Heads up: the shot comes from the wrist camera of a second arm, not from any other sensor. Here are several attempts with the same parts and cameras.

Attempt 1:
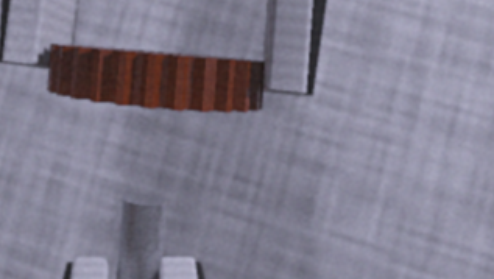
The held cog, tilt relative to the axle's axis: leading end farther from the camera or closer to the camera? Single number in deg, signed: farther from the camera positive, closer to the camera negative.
0

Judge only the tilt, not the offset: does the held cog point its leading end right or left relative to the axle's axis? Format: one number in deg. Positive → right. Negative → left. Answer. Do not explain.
0

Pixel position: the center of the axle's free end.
(144, 199)

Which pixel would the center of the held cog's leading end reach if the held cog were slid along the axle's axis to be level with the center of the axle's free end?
(146, 196)

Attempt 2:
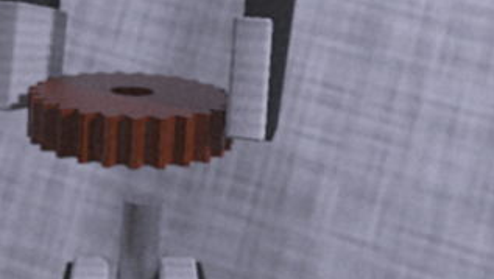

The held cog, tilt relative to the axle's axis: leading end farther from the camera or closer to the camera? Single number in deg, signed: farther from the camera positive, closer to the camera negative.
8

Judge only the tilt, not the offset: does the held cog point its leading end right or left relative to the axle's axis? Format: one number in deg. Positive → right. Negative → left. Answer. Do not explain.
2

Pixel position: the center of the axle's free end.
(144, 199)

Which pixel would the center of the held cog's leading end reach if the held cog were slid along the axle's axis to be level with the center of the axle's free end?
(125, 187)

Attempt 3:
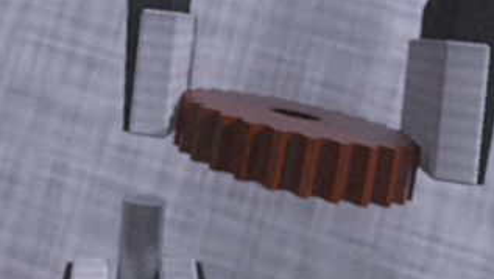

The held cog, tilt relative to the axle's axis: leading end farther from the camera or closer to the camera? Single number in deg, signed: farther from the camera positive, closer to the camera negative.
3

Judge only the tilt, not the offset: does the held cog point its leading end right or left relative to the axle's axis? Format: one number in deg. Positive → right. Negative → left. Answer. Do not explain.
-6

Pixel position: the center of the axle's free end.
(144, 199)

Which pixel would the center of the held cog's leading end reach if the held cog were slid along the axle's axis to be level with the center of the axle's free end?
(283, 220)

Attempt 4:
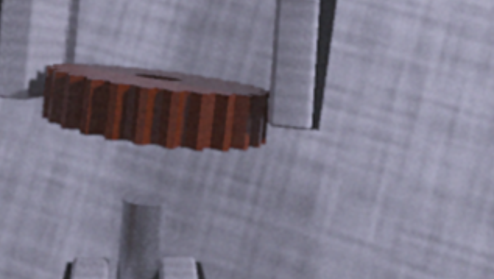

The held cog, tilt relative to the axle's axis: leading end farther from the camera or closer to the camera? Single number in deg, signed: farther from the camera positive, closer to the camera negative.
2

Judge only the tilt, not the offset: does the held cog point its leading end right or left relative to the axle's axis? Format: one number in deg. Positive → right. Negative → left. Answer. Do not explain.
-2

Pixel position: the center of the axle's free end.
(144, 199)

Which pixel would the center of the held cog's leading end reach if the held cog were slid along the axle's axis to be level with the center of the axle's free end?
(146, 203)

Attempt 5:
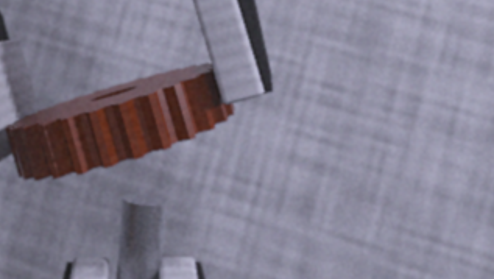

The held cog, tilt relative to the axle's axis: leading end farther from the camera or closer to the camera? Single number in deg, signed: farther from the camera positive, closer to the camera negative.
1

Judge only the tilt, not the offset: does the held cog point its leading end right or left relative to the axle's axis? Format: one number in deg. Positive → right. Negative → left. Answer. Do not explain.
21

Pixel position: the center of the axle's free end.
(144, 199)

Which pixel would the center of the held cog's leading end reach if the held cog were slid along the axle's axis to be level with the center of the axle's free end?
(122, 200)

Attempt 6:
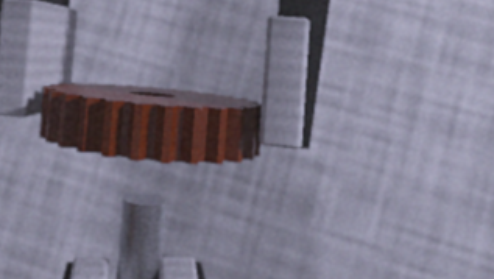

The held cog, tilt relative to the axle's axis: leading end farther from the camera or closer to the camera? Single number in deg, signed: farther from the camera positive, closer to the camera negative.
0

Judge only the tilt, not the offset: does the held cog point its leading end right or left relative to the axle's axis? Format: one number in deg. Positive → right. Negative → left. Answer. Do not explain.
0

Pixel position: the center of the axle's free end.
(144, 199)

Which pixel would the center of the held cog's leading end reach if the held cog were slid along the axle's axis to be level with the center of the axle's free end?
(144, 199)
